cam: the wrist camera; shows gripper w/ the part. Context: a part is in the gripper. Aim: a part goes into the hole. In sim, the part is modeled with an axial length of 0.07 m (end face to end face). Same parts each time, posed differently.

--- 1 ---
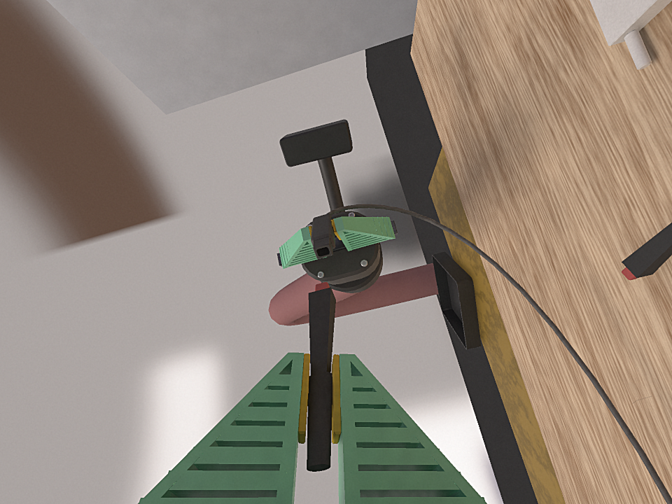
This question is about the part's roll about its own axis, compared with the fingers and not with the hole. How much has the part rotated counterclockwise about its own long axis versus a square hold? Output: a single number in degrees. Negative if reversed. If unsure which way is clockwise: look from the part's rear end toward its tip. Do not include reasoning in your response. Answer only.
21.3

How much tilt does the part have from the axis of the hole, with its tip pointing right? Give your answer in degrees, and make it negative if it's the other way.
0.2

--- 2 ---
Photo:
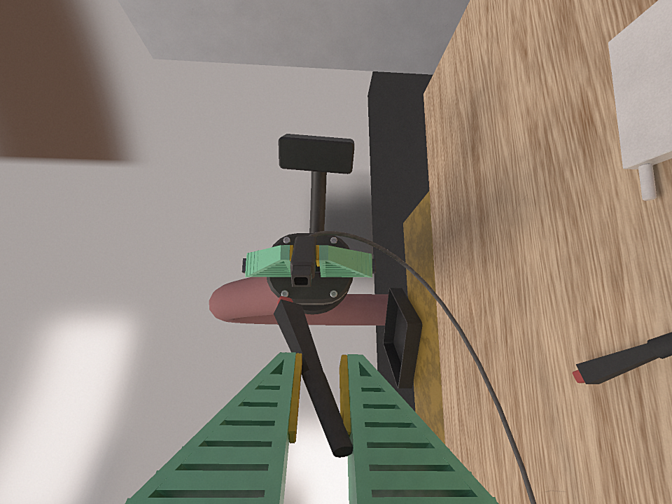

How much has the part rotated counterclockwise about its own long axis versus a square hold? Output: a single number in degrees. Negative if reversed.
-24.8

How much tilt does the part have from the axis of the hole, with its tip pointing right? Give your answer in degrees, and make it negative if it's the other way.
-17.7

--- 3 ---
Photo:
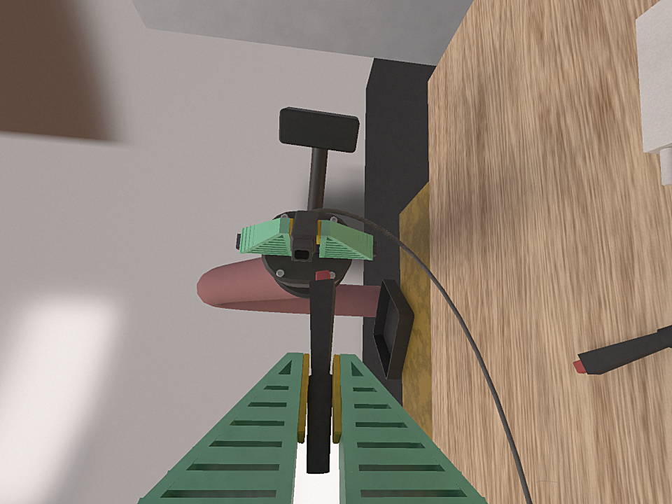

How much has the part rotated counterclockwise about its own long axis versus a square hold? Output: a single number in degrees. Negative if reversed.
12.7

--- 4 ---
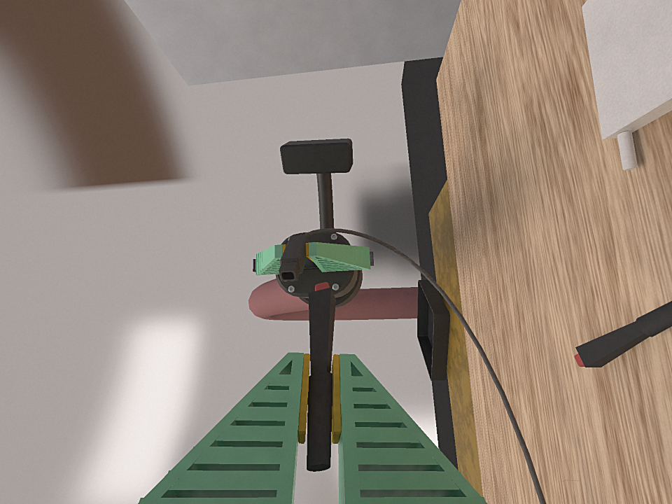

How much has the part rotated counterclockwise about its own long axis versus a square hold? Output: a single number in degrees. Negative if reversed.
20.1

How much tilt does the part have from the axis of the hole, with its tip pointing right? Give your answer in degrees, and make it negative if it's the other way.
-5.6

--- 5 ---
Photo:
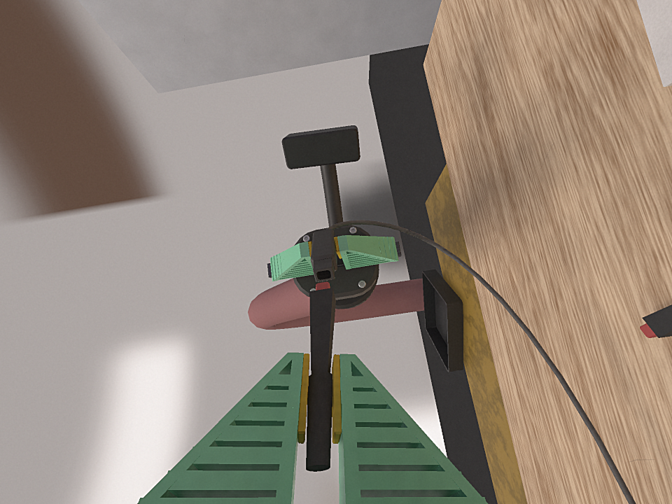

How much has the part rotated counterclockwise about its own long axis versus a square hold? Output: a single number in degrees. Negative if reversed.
14.7

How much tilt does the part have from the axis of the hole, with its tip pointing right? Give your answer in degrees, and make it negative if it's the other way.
0.3
